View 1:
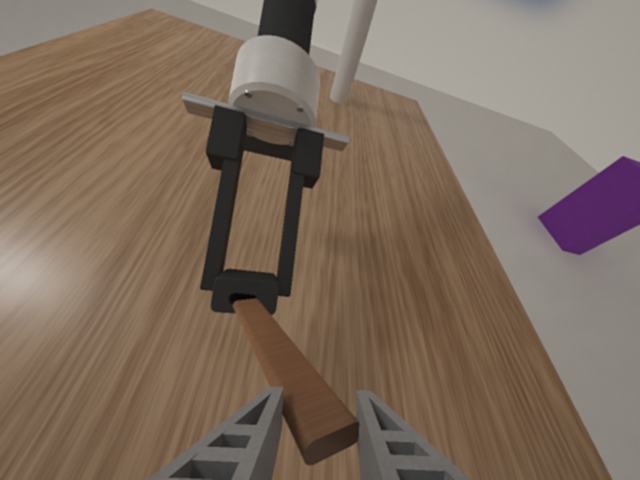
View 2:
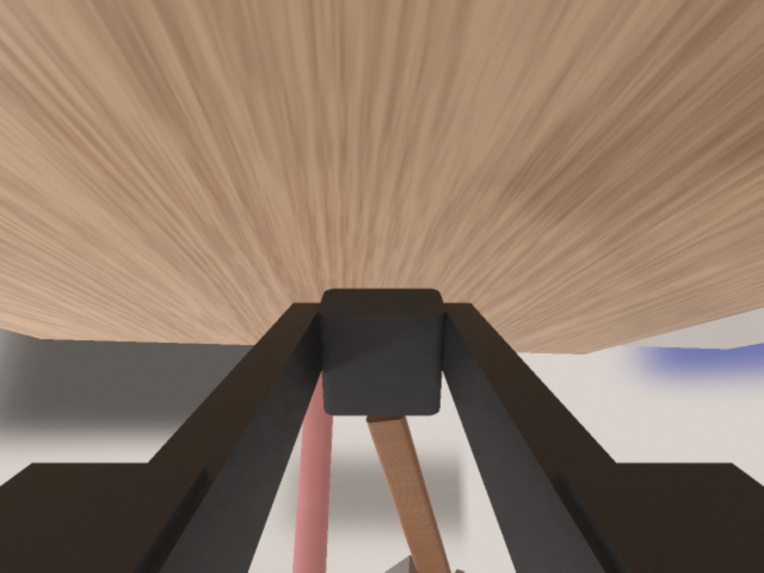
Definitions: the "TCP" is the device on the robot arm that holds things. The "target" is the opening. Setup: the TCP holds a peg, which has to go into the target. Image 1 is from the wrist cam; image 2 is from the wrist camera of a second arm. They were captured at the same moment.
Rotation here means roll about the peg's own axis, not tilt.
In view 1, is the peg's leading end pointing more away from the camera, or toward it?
Away
